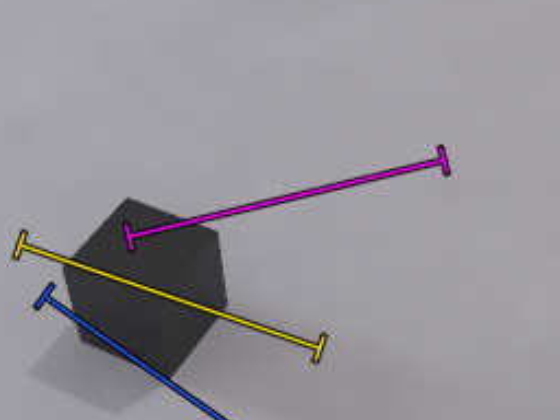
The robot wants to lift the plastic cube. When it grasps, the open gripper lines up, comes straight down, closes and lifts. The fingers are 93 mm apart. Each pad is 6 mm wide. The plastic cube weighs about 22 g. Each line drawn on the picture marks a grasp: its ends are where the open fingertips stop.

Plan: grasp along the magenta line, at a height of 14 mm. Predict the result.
A finger hits the plastic cube on the way in.
